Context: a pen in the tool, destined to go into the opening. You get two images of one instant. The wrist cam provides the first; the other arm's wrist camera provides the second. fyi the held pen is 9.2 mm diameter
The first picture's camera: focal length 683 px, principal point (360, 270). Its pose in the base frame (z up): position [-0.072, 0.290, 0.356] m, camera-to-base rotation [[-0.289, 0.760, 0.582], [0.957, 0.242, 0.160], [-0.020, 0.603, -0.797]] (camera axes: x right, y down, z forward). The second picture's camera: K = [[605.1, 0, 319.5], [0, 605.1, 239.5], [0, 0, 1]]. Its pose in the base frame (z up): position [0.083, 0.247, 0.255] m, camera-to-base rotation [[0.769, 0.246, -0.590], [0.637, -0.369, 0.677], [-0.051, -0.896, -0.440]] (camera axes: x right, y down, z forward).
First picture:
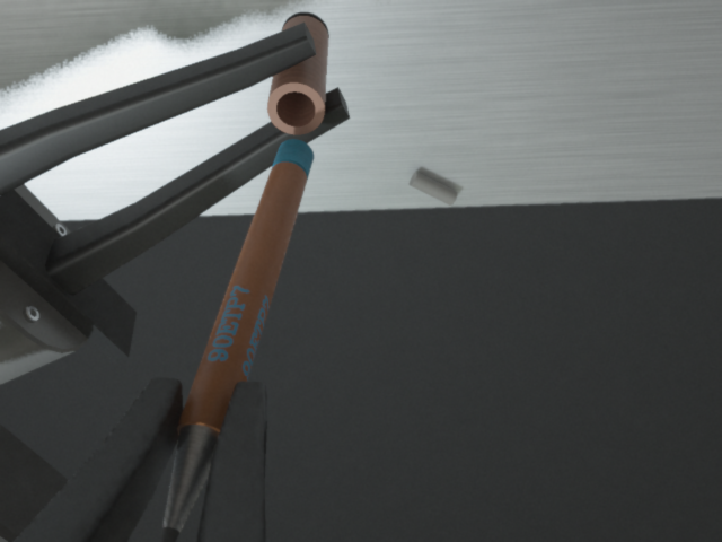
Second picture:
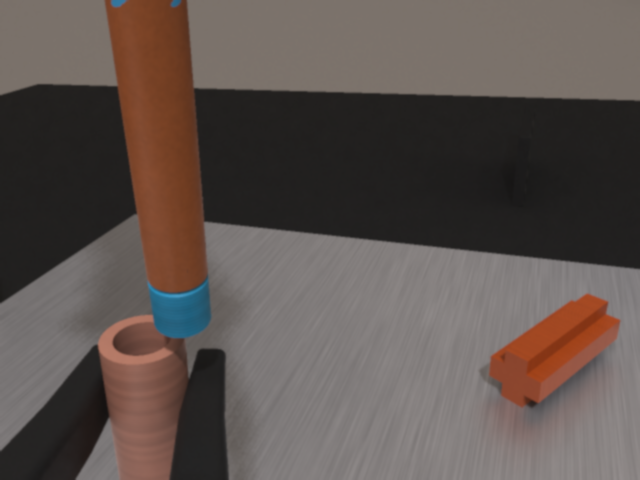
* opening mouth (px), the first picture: (295, 109)
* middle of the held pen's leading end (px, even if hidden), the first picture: (297, 151)
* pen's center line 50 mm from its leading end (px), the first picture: (248, 297)
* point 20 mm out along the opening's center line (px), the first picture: (290, 152)
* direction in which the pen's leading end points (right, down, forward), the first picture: [0.13, -0.71, 0.69]
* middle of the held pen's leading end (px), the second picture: (183, 322)
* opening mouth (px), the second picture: (142, 338)
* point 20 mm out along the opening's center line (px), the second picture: (130, 234)
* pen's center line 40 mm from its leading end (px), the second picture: (156, 88)
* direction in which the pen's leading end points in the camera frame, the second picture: [-0.05, 0.81, 0.58]
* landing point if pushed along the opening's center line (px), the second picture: (185, 351)
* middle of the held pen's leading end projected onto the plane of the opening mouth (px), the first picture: (298, 140)

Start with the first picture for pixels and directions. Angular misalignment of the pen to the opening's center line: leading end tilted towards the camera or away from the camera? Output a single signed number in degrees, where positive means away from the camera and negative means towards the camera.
-6

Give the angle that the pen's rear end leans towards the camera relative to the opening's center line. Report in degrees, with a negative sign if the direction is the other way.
-6

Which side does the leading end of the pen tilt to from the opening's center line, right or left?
right

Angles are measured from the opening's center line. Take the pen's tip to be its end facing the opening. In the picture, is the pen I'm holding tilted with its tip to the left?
No

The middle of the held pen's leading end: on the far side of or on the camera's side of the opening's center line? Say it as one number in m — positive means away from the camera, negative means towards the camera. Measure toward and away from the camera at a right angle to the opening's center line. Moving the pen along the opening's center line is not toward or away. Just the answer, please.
0.0086

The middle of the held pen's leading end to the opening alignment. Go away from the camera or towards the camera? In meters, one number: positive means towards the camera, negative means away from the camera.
0.0086
